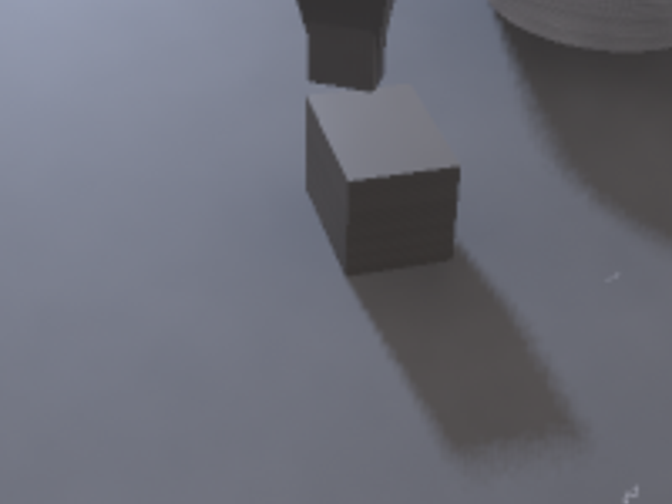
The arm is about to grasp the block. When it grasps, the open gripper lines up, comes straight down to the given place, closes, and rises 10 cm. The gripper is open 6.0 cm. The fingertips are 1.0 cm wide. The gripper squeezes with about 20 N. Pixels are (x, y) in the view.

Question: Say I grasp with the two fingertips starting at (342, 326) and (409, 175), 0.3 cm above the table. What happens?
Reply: A finger hits the block on the way in.
